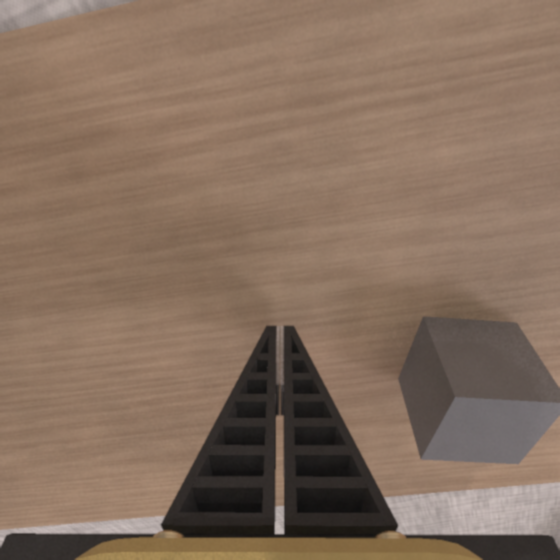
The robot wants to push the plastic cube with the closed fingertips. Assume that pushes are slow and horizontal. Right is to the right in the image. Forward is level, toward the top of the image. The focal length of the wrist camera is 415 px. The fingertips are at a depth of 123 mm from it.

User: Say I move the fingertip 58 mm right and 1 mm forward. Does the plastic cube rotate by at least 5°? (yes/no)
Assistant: yes

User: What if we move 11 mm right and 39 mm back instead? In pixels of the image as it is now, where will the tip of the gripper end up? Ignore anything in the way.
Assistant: (312, 419)
